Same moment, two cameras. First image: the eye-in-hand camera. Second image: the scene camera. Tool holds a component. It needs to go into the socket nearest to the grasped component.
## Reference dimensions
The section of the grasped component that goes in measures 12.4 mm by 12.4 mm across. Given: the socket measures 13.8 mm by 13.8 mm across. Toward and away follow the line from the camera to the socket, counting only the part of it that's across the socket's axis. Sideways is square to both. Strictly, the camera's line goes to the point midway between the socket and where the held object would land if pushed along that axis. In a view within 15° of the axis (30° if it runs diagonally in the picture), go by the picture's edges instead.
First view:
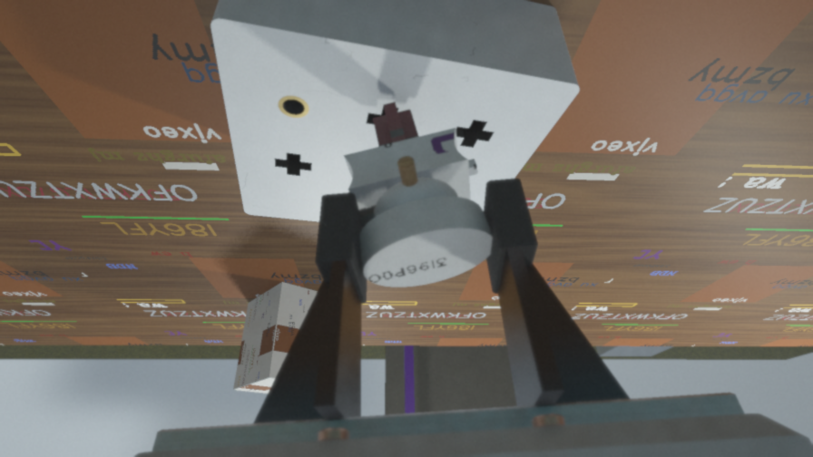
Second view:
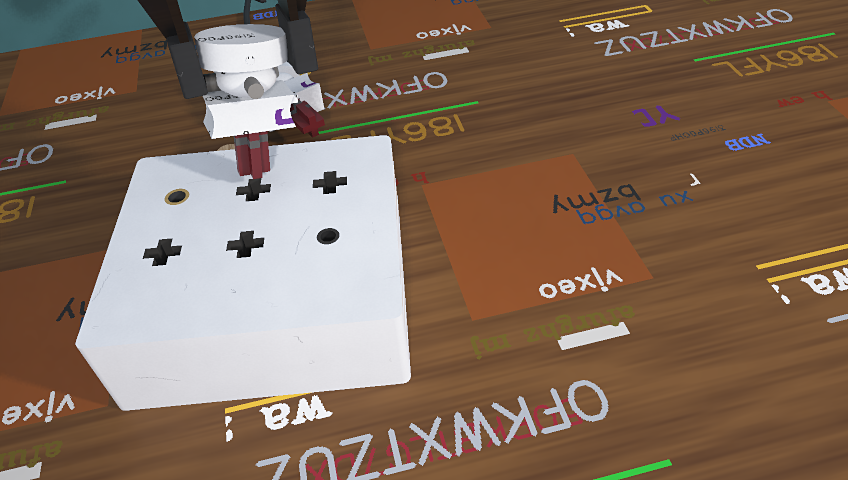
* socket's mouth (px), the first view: [387, 121]
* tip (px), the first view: [392, 118]
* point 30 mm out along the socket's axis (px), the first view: [386, 194]
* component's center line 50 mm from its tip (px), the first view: [424, 239]
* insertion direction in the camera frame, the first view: [-0.01, -0.87, 0.49]
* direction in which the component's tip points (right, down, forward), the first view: [-0.18, -0.77, 0.61]
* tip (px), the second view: [254, 171]
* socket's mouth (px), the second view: [253, 189]
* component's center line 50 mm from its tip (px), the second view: [242, 51]
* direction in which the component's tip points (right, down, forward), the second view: [-0.05, 0.83, 0.56]
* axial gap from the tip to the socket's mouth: 0.0042 m
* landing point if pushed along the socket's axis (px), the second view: [256, 179]
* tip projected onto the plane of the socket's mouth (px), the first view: [392, 108]

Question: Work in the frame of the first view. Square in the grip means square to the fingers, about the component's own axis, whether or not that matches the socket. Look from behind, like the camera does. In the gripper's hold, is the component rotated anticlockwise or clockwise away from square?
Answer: It's rotated anticlockwise by 4.5 degrees.

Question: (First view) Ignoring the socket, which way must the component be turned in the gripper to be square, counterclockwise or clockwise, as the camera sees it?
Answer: It must be turned clockwise in the gripper.

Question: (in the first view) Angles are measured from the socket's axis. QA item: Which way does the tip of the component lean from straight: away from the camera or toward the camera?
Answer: The tip leans 9.5° away from the camera.

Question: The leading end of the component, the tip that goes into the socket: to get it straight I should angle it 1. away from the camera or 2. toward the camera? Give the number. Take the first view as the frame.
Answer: 2

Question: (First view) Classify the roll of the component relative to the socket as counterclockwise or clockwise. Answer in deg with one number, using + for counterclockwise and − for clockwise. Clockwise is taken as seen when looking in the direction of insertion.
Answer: +21.3

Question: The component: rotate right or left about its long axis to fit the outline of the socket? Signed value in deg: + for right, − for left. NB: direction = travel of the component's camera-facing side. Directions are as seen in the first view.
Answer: +21.3

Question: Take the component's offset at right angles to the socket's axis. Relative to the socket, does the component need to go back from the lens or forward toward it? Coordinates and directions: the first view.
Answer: Back from the lens, 5.9 mm.

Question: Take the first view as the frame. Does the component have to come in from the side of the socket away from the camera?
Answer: No

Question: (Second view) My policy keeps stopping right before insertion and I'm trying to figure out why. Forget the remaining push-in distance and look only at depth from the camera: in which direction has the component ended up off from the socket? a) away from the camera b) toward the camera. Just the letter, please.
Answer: a
